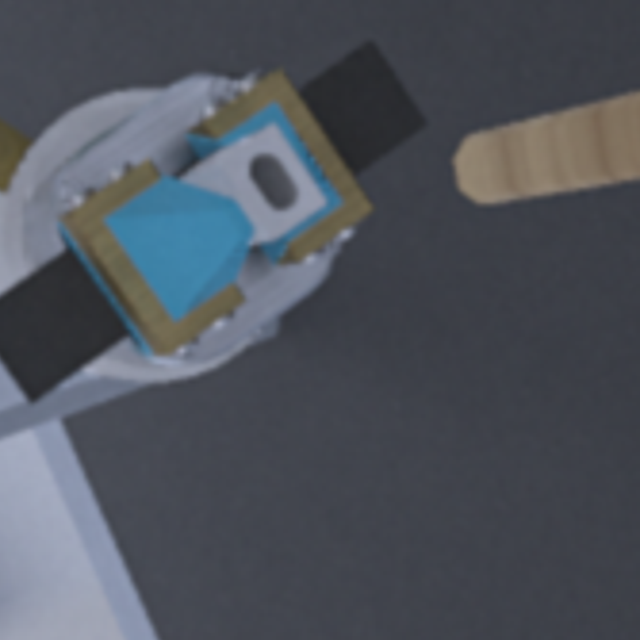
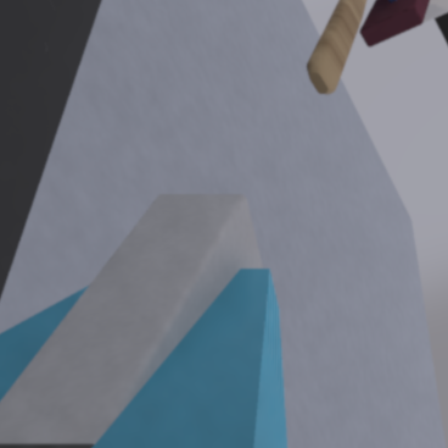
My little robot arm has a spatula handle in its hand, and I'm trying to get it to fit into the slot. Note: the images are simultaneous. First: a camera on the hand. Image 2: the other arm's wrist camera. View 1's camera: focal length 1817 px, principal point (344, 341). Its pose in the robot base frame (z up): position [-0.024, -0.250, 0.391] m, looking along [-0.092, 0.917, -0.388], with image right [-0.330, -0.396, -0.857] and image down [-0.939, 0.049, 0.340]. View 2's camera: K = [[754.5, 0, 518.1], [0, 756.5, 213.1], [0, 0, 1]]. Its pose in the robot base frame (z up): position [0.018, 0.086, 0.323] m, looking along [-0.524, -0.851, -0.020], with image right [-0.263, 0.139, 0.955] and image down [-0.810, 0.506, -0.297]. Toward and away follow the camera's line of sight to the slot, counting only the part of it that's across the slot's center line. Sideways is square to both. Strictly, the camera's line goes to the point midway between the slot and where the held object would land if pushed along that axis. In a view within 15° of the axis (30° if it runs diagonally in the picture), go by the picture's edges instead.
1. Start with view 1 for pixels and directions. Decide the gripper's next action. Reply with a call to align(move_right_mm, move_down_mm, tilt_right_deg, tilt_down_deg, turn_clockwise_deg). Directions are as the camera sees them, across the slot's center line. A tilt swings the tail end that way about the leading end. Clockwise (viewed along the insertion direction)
align(-7.4, -4.2, -5, 0, -24)
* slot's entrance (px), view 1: (273, 181)
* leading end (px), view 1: (465, 172)
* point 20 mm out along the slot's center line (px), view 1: (305, 170)
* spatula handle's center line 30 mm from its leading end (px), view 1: (589, 146)
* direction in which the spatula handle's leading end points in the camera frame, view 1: [-0.36, 0.00, 0.93]
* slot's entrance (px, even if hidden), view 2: (214, 245)
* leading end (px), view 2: (318, 83)
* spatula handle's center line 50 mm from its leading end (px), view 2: (348, 15)
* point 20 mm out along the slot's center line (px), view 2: (262, 164)
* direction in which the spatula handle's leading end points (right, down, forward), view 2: [0.08, 0.50, -0.86]
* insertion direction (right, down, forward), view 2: [0.00, 0.54, -0.84]
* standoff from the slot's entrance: 67.0 mm
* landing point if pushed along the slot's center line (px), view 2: (199, 295)
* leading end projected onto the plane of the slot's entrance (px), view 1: (321, 210)
